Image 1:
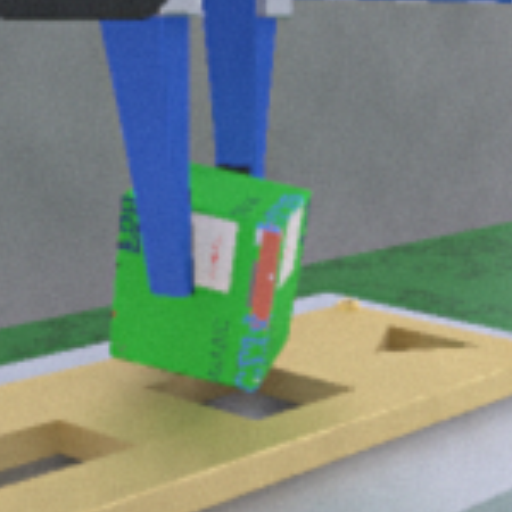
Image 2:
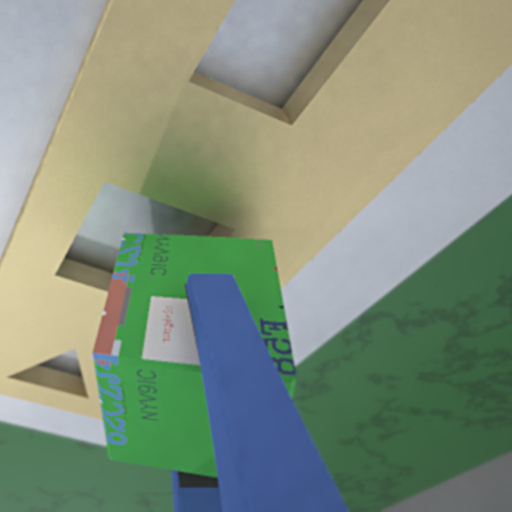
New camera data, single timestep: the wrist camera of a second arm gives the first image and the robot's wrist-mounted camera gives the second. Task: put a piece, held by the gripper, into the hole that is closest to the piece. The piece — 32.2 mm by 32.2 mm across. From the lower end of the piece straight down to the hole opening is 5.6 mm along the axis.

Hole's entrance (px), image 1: [251, 388]
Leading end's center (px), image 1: [202, 350]
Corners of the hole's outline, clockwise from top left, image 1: [142, 387], [246, 359], [357, 389], [256, 420]
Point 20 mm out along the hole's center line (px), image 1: [251, 295]
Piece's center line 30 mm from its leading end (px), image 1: [218, 216]
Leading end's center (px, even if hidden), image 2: [194, 287]
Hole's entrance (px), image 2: [139, 253]
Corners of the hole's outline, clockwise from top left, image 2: [104, 181], [235, 229], [167, 310], [54, 275]
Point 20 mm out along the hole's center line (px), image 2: [142, 321]
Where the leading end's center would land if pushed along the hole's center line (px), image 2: [191, 269]
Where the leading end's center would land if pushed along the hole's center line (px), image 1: [202, 375]
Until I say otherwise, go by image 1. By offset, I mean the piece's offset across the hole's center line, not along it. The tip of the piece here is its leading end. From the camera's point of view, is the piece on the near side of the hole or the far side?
The far side.
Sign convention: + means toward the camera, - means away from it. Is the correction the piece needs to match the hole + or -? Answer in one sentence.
The correction is +.
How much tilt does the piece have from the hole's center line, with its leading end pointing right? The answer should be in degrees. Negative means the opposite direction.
-7.3
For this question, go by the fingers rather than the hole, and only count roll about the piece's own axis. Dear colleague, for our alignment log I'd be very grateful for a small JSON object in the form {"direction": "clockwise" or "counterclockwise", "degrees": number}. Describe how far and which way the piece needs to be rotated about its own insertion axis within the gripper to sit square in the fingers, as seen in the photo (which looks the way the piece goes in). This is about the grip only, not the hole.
{"direction": "clockwise", "degrees": 7.3}
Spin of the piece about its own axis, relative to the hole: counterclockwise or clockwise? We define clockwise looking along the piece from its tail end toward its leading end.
Counterclockwise
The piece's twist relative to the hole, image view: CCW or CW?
CCW
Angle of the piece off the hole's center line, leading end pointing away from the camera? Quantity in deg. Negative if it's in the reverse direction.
7.8
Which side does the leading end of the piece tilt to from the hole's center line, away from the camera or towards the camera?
Away
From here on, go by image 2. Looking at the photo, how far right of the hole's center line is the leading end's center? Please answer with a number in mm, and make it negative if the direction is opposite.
12.3
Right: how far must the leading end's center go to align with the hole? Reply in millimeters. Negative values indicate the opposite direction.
-12.3
